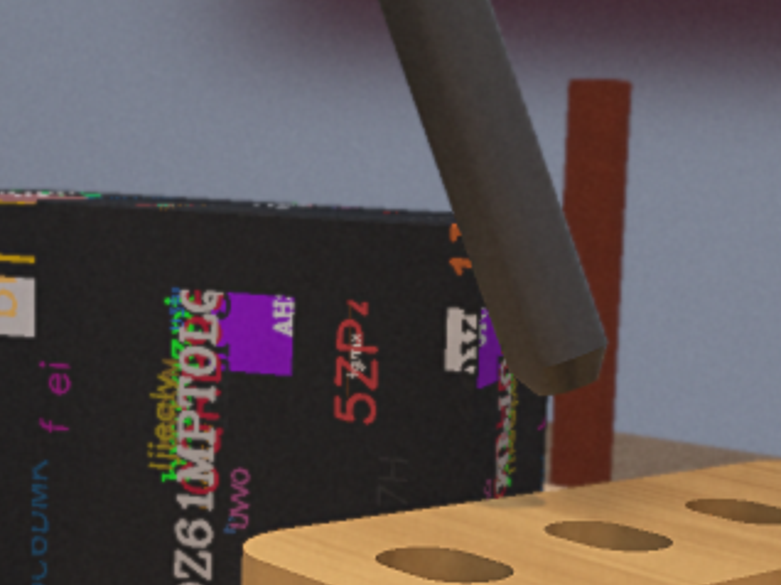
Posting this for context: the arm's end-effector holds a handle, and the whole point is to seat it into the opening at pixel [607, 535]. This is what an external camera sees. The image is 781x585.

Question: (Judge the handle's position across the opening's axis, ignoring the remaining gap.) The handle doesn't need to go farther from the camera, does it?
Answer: No, it doesn't.
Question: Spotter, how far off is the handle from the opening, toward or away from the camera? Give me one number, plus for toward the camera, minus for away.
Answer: -9.6 mm
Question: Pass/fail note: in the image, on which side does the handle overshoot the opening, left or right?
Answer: Left
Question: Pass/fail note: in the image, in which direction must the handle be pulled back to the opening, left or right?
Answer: Right
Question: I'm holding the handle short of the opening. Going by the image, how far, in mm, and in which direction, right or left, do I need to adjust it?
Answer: 5.7 mm, right
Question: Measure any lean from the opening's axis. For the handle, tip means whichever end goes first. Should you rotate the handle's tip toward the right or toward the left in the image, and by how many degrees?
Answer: Toward the left, 22°
